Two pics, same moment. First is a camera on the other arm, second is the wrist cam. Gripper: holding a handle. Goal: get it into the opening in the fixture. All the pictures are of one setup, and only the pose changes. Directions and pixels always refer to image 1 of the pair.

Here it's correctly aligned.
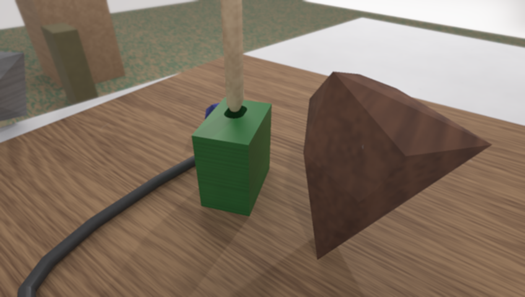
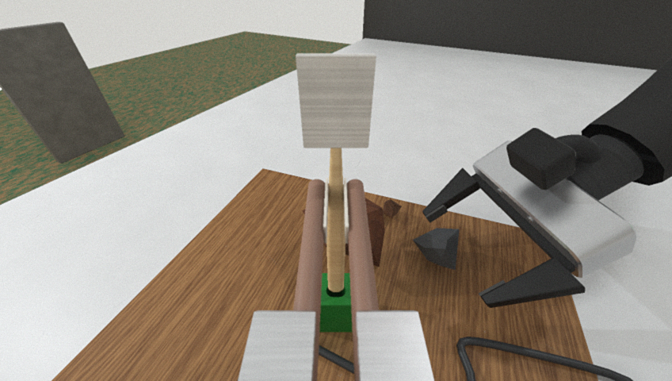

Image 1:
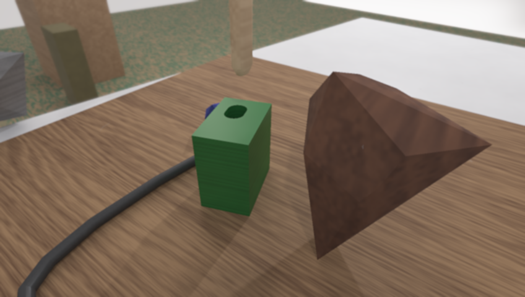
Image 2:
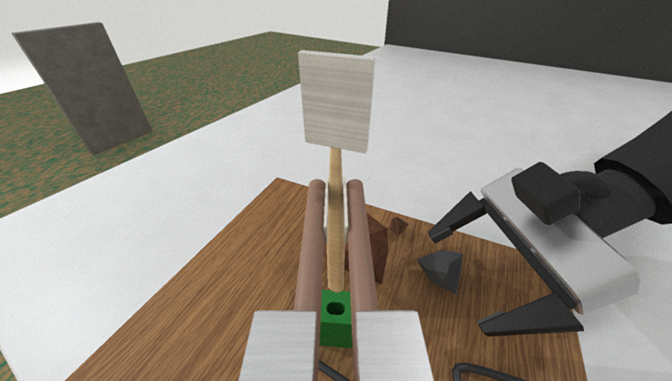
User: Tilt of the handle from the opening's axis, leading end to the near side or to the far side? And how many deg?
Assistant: 0°
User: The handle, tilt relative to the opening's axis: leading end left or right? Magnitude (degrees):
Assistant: 0°
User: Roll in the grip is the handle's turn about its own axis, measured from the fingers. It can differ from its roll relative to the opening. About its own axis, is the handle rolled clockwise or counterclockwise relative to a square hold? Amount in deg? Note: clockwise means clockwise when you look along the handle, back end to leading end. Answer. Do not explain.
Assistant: clockwise, 20°
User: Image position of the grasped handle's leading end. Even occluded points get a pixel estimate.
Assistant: (242, 73)
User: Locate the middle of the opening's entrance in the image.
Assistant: (235, 111)

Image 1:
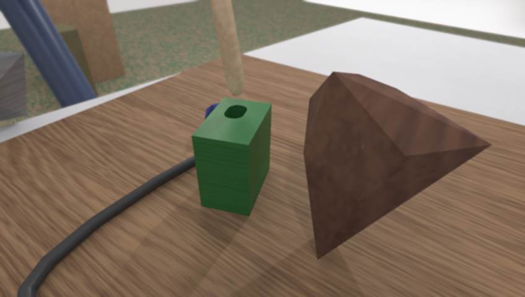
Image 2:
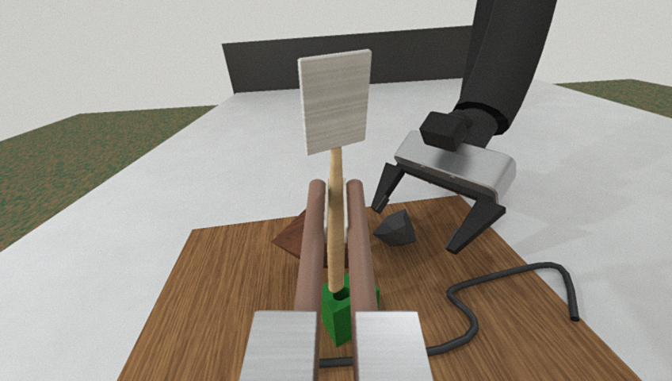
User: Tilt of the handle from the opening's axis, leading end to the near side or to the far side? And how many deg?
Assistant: near side, 4°
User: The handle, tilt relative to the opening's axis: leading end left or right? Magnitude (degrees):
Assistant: right, 8°
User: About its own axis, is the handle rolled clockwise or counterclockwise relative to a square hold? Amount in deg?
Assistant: counterclockwise, 27°
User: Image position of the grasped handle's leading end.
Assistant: (238, 93)
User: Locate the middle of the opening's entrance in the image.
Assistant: (235, 111)

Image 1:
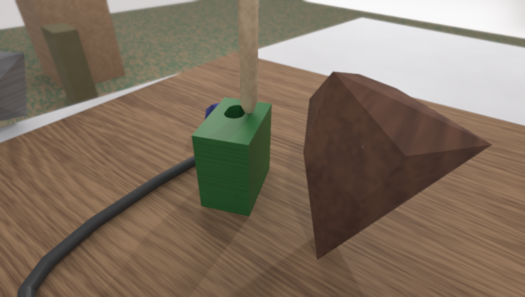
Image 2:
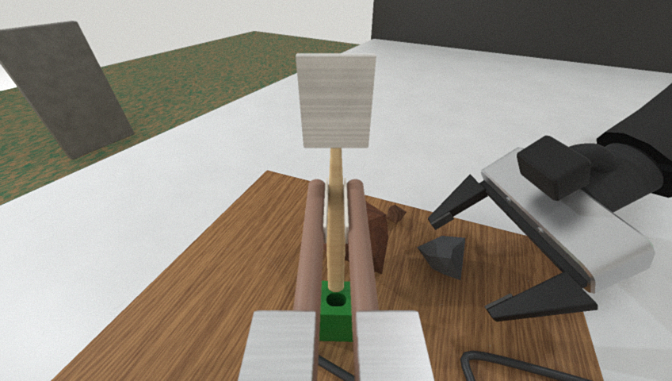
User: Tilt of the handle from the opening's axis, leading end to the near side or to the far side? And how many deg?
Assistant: 0°
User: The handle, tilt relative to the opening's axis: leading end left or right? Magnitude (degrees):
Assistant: 0°
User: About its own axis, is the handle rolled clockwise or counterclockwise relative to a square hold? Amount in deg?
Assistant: 0°
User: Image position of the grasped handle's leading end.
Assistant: (249, 110)
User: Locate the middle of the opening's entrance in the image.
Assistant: (235, 111)

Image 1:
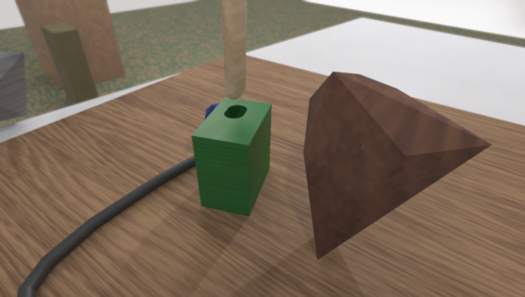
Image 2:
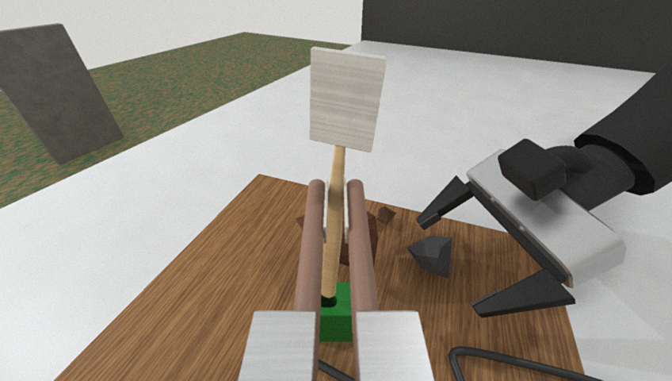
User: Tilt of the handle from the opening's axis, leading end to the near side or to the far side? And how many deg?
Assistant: far side, 5°
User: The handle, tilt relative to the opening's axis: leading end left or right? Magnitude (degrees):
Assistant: left, 1°
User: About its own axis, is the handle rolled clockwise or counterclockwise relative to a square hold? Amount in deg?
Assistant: clockwise, 18°
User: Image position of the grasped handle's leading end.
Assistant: (235, 96)
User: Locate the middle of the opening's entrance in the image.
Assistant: (235, 111)

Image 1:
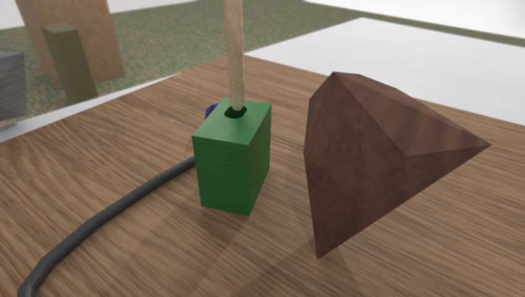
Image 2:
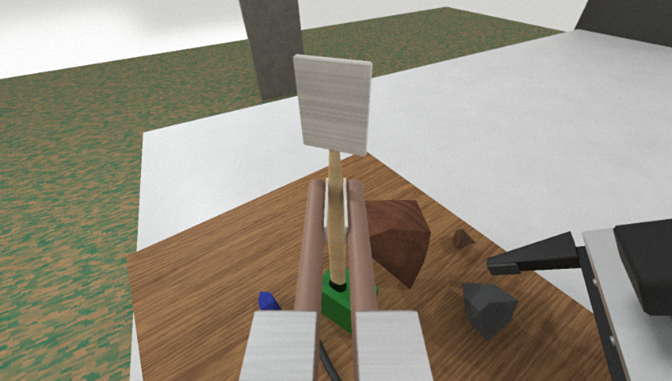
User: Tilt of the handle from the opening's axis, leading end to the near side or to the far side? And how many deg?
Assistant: far side, 1°
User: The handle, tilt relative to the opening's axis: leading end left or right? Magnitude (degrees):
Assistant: 0°
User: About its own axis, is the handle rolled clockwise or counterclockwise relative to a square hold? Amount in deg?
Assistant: clockwise, 20°
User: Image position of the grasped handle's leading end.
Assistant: (237, 107)
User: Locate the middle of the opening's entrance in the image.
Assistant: (235, 111)
